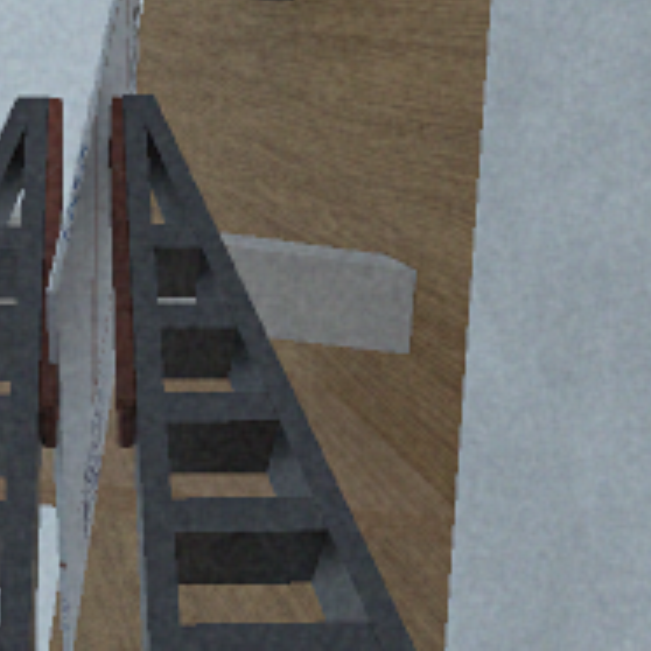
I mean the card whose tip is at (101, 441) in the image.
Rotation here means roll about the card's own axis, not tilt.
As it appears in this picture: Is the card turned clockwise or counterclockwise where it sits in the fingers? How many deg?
clockwise, 10°
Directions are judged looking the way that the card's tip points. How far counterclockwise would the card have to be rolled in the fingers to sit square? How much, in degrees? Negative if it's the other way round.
10
